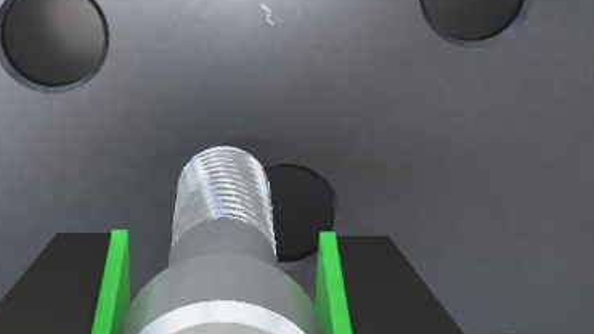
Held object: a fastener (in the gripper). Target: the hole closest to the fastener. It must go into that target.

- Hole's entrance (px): (285, 217)
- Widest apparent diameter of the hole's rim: 100 px
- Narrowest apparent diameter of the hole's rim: 95 px
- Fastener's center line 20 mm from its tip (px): (222, 267)
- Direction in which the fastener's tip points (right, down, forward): [-0.03, -0.24, 0.97]
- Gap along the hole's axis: 3.2 mm
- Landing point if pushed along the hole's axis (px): (224, 178)
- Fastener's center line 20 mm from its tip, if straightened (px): (222, 253)
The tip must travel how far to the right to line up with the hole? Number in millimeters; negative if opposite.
6.5
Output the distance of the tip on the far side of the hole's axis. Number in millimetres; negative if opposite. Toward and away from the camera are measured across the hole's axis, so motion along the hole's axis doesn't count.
-5.1
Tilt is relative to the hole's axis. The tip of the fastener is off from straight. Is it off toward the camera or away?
toward
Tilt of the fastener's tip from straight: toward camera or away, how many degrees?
Toward, 4°
